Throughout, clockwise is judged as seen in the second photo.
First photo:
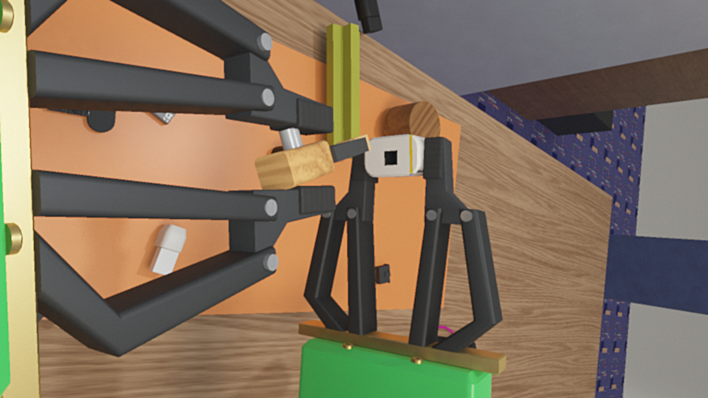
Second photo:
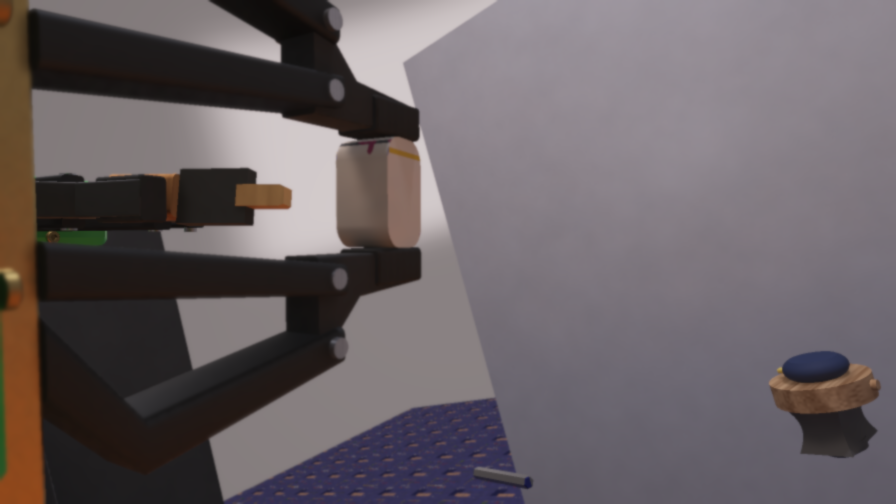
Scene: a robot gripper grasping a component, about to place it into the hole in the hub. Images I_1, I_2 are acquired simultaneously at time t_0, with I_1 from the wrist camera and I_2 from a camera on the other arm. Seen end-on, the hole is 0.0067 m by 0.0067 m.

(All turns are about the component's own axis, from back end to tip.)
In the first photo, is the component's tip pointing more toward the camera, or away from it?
Away
